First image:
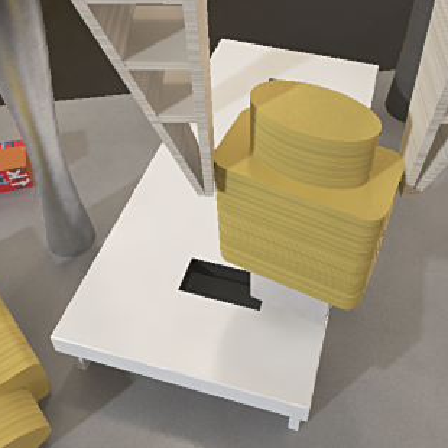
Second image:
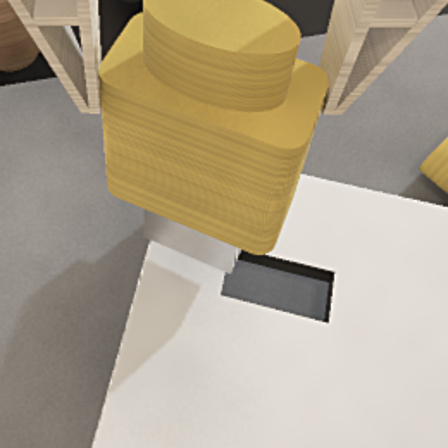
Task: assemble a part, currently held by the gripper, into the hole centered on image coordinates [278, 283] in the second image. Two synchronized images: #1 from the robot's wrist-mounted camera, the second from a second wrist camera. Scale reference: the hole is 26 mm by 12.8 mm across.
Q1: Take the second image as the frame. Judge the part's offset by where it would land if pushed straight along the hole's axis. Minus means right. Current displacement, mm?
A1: 22.0 mm
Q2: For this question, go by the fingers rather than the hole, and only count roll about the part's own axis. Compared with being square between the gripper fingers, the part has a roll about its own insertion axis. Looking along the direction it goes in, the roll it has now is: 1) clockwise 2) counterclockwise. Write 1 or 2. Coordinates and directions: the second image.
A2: 1
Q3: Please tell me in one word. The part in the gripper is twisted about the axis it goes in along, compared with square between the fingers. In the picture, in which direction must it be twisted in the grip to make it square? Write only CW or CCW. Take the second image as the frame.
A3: CCW
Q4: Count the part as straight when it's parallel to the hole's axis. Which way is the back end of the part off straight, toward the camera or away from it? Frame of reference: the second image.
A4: Away from the camera, by 5°.
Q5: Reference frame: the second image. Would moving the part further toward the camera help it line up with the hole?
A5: Yes
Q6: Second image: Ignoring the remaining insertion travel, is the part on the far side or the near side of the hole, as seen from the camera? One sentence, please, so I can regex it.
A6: It is on the far side.
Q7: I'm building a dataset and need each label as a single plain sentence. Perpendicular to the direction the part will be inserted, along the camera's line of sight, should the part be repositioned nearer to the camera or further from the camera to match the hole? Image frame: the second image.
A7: It should be repositioned nearer to the camera.
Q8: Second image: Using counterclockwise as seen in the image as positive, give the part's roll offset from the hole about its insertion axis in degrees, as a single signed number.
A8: -10
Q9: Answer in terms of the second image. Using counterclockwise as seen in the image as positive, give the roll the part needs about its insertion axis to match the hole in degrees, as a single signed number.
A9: 10
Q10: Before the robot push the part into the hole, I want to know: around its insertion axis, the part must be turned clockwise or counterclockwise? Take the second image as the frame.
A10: Counterclockwise
